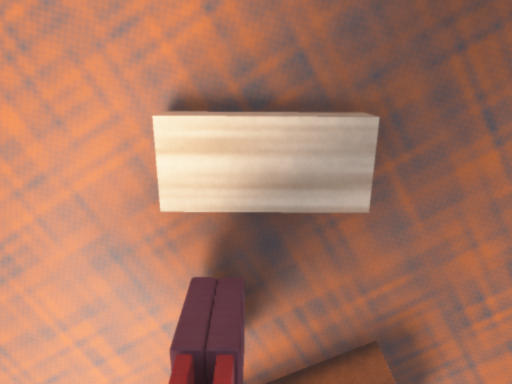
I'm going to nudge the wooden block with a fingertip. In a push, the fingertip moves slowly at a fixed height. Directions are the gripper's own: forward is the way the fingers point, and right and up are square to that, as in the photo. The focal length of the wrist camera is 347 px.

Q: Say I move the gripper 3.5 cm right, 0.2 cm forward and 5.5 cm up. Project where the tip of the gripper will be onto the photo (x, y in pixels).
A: (361, 117)

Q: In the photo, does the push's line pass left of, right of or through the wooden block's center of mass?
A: Right of it

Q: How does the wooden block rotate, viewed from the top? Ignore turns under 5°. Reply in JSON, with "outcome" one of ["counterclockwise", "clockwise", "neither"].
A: {"outcome": "counterclockwise"}

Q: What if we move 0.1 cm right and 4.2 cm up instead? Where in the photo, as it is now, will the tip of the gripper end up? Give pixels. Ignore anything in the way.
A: (216, 173)

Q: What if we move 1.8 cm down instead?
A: (220, 364)

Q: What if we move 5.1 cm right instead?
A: (397, 315)

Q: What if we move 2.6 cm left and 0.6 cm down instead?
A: (131, 330)
